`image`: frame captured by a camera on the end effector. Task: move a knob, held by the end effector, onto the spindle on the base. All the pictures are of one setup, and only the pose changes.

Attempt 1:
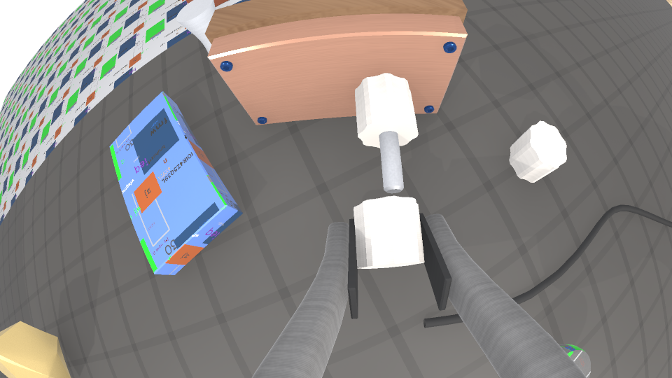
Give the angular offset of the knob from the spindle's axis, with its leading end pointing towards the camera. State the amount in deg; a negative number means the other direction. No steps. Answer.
-3

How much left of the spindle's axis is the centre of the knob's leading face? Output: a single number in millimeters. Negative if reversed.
+3.1
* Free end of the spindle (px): (393, 191)
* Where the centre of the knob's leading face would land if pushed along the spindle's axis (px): (385, 194)

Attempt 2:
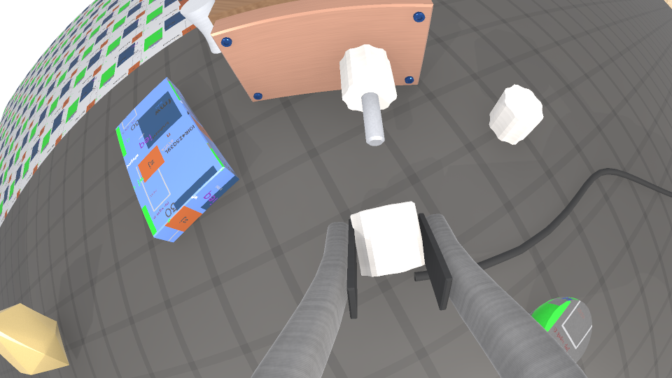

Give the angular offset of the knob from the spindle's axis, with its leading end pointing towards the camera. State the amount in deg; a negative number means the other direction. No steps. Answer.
+9

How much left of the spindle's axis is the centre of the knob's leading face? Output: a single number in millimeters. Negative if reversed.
0.0
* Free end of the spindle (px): (375, 142)
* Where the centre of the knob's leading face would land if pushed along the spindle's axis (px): (375, 142)

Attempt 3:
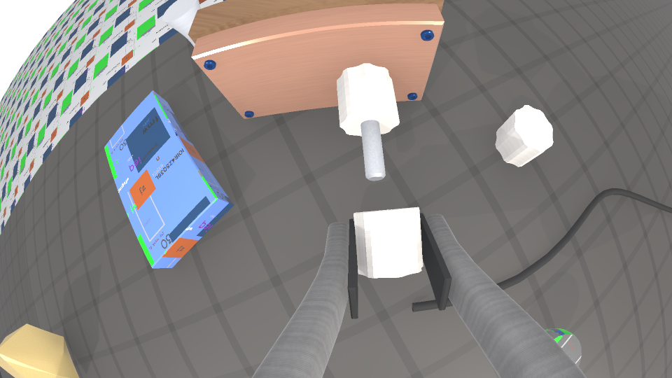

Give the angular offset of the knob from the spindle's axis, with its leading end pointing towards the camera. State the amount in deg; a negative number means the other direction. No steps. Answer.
+9

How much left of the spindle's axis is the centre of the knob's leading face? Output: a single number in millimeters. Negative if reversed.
-2.6
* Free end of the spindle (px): (375, 178)
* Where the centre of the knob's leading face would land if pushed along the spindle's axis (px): (383, 177)
